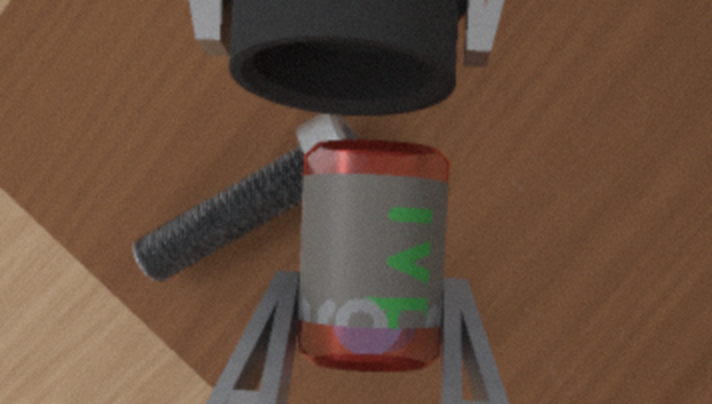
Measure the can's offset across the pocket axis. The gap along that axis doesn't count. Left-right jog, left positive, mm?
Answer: 7 mm

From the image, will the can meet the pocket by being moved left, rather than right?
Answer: Yes

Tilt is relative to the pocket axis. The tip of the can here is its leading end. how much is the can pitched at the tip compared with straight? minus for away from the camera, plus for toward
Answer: +8°

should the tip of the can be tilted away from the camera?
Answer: yes

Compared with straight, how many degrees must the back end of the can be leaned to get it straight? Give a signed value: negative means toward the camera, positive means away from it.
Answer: -8°
